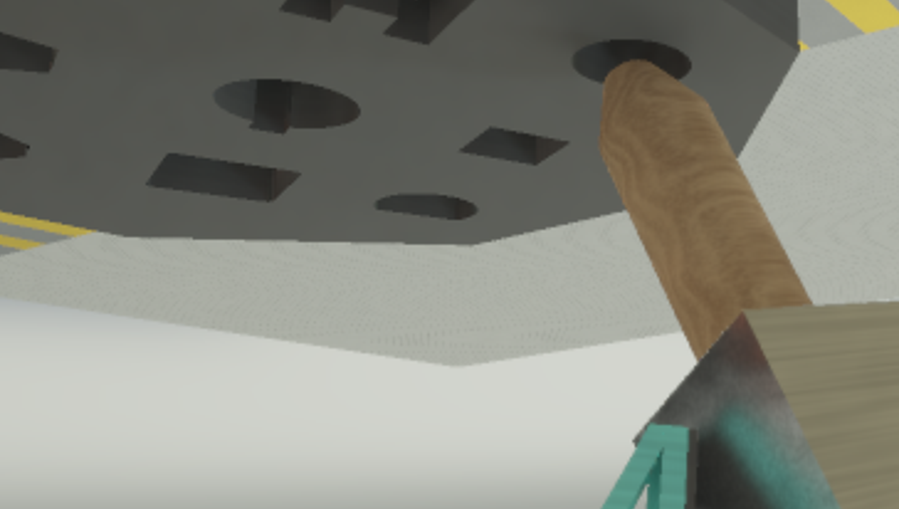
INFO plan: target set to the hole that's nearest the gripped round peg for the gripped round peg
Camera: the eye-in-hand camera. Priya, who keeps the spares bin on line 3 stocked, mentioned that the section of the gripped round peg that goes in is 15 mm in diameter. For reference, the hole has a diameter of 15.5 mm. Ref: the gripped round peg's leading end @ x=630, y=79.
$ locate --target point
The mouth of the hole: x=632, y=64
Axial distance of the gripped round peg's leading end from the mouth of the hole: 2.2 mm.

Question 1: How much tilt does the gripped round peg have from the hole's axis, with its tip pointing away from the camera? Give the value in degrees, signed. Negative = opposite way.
18
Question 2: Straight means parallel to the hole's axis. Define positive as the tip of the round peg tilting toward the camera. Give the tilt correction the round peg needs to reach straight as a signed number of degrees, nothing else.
18
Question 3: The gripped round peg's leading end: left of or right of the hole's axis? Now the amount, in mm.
0.2 mm left
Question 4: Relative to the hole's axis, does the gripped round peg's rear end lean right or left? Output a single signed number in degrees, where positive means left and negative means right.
-20
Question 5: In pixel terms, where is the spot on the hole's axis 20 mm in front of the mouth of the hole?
x=632, y=209
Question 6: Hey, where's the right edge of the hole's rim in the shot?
x=691, y=66
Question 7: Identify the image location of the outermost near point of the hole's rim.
x=632, y=39
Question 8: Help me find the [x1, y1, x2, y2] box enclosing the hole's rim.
[571, 39, 691, 87]
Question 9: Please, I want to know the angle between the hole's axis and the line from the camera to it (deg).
66
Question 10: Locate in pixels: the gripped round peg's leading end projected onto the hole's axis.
x=632, y=79
